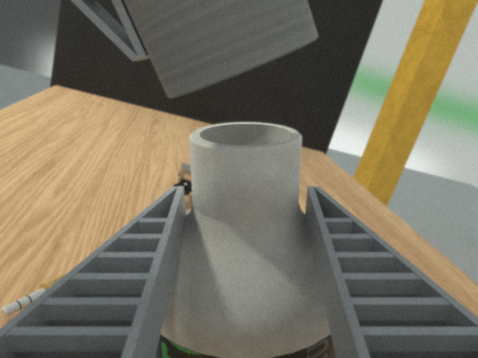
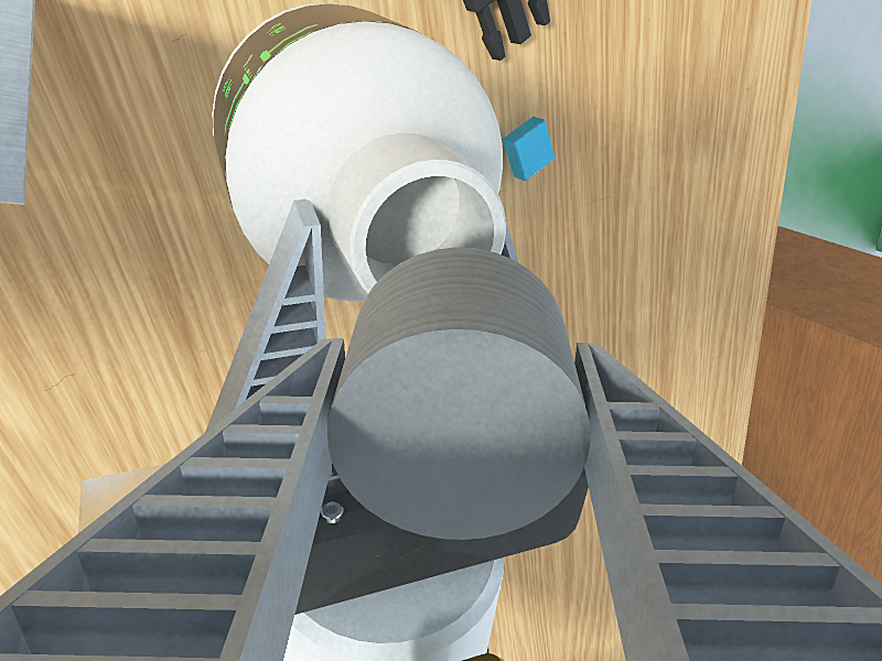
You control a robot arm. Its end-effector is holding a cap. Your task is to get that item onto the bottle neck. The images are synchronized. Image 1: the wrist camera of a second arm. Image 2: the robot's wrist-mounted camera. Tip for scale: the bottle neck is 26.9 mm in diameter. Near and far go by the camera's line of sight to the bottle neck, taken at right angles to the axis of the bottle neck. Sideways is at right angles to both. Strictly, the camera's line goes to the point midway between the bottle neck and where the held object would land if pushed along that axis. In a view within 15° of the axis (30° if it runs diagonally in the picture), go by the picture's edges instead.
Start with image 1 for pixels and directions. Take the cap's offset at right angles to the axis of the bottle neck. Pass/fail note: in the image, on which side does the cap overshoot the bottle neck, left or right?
Left
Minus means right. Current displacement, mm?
0.8 mm
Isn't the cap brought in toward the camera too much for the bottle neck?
Yes
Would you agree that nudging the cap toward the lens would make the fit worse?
Yes
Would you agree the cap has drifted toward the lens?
Yes
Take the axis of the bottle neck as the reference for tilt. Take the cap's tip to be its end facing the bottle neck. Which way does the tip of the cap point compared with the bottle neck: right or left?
Right
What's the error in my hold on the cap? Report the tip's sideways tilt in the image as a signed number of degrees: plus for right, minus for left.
21°
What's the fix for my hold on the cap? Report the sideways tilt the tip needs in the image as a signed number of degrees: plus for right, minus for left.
-21°
